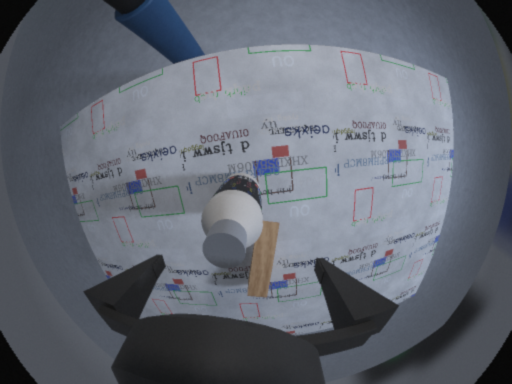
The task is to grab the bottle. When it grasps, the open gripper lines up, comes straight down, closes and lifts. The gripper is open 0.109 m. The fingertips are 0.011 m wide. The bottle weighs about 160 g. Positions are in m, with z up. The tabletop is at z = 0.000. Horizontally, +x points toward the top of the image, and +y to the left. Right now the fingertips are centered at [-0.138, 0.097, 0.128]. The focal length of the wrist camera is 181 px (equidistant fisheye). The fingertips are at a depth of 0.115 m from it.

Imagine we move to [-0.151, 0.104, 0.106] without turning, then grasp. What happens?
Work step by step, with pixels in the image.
Open fingertips: [171, 257] and [297, 260]
Their height above the table: 0.106 m
Way in: clear.
Between the pads: nothing. They close 0.007 m to the side of it.
Answer: The fingers miss it, and close on air.
